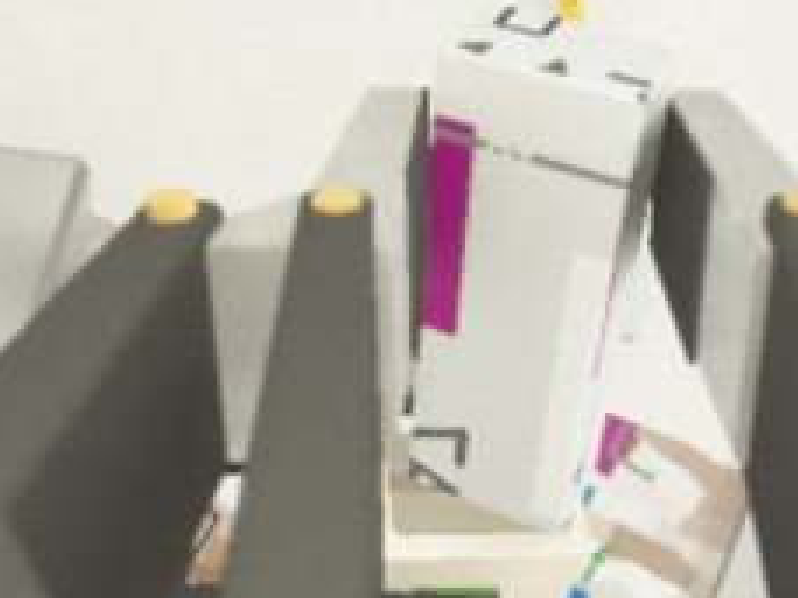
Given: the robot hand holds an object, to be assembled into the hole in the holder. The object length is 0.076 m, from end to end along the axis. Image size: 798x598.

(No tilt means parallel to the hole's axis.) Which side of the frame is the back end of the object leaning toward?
Left

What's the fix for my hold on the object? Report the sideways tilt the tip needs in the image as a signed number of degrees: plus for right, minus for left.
-5°

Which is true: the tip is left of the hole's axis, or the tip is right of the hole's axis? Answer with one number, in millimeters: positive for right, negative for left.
4

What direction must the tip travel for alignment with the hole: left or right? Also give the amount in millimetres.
left, 4 mm

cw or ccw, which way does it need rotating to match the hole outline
ccw

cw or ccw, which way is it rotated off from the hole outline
cw

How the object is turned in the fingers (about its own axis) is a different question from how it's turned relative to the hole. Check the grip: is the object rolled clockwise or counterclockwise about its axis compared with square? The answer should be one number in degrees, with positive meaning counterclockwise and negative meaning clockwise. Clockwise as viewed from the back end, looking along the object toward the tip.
-23

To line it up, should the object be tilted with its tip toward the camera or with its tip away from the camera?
Tilt it 11° with its tip away from the camera.

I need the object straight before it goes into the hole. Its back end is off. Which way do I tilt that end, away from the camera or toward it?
Toward the camera.

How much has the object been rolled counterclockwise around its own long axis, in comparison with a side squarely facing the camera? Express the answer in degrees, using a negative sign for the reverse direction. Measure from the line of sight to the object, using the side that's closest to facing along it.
-16

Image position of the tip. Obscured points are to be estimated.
[503, 471]

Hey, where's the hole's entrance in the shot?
[475, 481]

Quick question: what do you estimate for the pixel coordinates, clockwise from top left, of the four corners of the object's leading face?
[451, 414], [592, 466], [560, 536], [410, 477]

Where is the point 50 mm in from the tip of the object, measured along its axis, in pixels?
[537, 219]

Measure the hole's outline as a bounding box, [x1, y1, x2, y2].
[386, 430, 568, 536]

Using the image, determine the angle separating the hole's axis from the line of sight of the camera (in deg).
31°

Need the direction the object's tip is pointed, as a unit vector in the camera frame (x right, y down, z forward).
[-0.08, 0.83, 0.55]

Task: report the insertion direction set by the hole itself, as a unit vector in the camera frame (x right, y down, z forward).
[-0.13, 0.70, 0.70]

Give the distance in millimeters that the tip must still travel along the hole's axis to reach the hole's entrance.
4 mm

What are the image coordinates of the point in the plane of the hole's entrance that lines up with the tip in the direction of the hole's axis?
[499, 485]
